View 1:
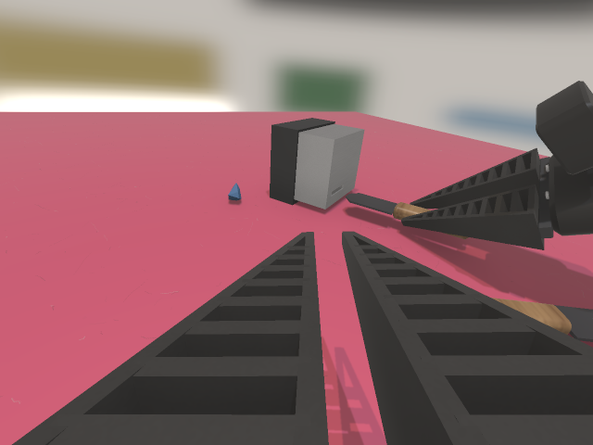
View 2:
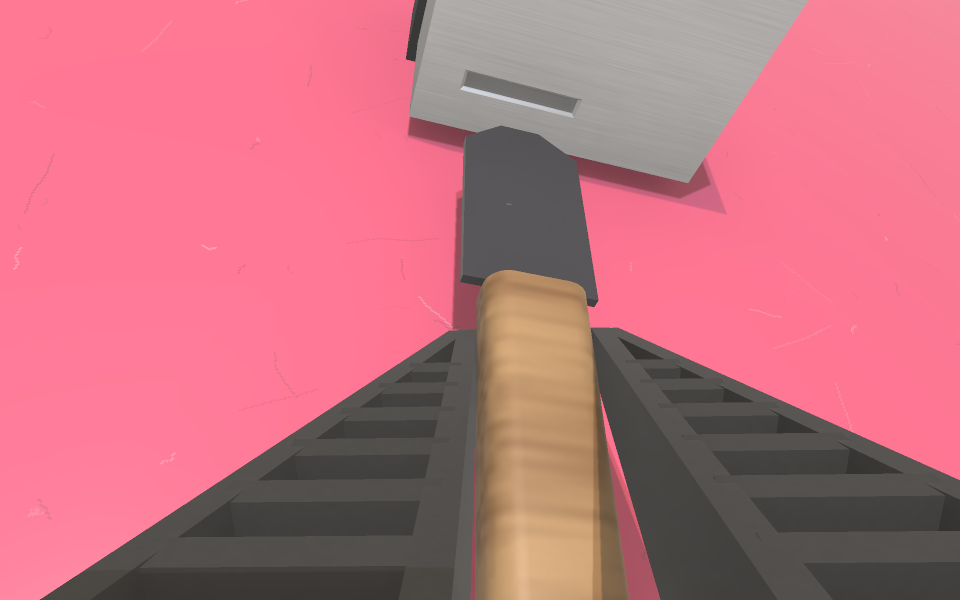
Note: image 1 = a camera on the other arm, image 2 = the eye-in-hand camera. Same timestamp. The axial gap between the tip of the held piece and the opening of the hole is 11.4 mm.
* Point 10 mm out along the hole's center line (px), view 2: (523, 118)
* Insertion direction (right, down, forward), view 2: [0.00, -0.75, 0.66]
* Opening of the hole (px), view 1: (337, 190)
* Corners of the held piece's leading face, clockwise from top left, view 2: (501, 125), (538, 134), (537, 137), (499, 129)
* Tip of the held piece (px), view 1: (347, 195)
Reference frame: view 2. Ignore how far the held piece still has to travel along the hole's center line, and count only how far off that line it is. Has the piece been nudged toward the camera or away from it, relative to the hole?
Away from it
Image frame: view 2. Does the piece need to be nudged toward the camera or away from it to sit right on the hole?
Toward it
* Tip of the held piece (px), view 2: (519, 131)
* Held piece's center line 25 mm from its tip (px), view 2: (524, 202)
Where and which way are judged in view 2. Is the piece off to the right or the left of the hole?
It's off to the left.
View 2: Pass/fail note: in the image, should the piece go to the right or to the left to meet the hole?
To the right
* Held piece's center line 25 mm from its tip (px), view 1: (370, 202)
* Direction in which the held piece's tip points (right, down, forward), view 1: [-0.85, -0.30, 0.43]
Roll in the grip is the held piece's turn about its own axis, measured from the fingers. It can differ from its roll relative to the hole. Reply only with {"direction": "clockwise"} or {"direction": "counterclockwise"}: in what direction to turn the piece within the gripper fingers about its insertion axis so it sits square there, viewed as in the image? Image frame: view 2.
{"direction": "counterclockwise"}
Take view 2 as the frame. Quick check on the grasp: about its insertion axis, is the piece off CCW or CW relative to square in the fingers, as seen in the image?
CW
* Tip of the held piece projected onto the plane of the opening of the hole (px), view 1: (337, 192)
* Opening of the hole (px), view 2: (521, 94)
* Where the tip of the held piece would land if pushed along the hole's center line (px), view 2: (517, 104)
